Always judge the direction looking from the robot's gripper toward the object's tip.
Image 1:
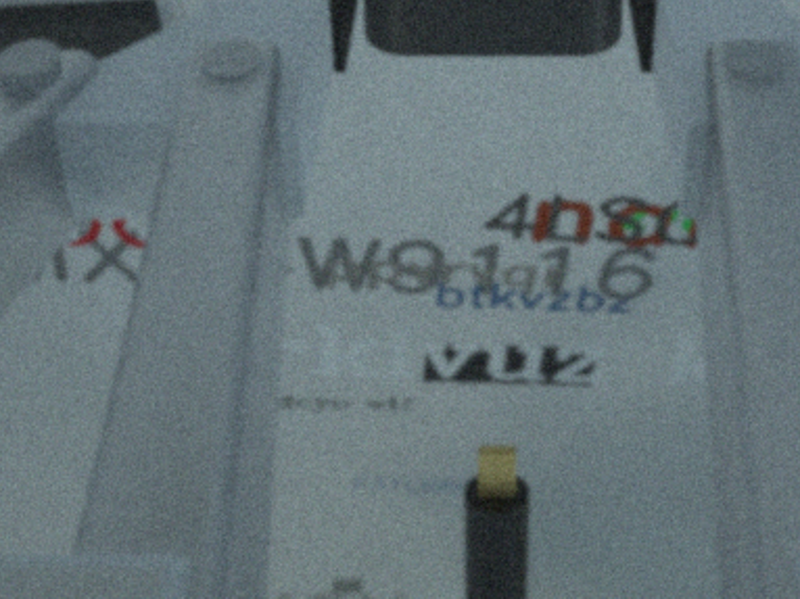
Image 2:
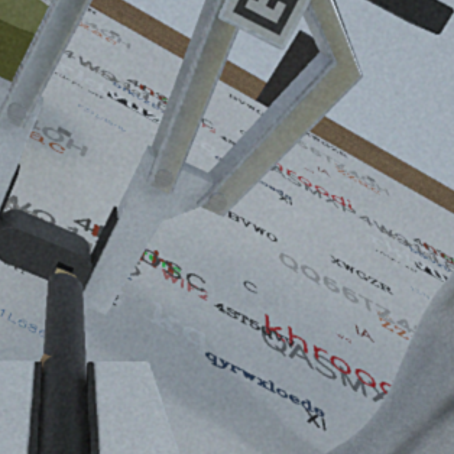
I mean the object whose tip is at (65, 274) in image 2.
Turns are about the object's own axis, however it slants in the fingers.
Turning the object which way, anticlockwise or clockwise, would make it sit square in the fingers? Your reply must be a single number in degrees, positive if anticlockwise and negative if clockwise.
23
